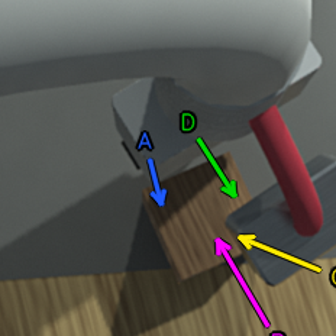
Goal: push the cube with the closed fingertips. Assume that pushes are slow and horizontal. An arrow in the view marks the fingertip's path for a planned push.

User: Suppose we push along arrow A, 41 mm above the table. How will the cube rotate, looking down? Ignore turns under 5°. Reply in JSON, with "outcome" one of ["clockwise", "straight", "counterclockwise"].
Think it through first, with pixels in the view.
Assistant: The push goes from (150, 160) to (161, 203).
In the view, it goes mostly down.
The center of mass is at (203, 219).
The push's line passes left of the center of mass.
Pushing down, left of the center of mass, turns it counterclockwise.
Answer: {"outcome": "counterclockwise"}
